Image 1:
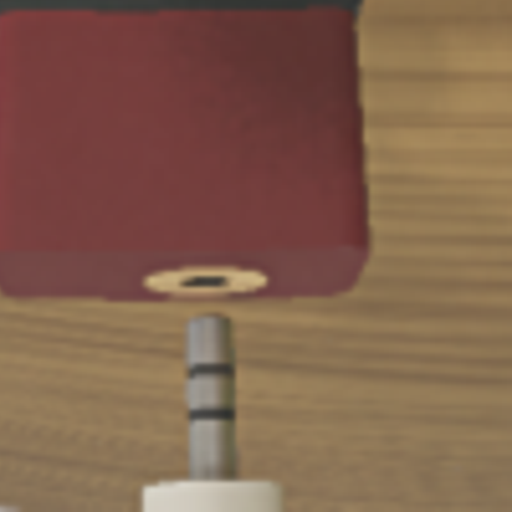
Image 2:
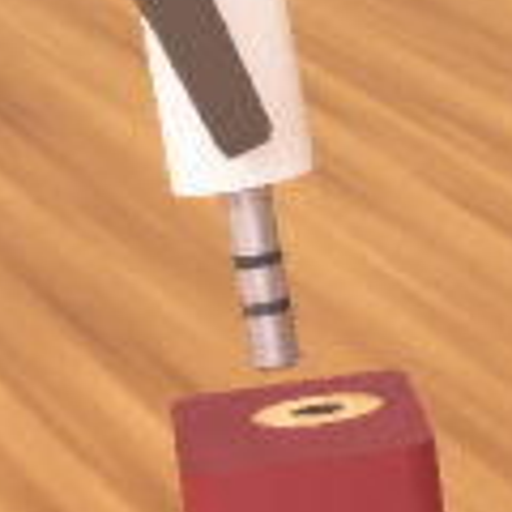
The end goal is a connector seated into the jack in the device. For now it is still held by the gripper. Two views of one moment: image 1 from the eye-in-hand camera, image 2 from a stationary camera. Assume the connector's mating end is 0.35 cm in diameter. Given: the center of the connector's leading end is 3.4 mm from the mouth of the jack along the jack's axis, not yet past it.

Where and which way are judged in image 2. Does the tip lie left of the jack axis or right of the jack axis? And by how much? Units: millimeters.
2 mm left
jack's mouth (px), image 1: (205, 281)
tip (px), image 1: (210, 316)
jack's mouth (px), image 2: (317, 410)
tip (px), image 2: (277, 368)
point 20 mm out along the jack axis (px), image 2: (281, 137)
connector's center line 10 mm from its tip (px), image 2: (253, 233)
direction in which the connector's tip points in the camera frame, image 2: [0.18, 0.97, 0.17]
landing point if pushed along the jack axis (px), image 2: (284, 414)
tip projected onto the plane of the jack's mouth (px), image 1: (209, 274)
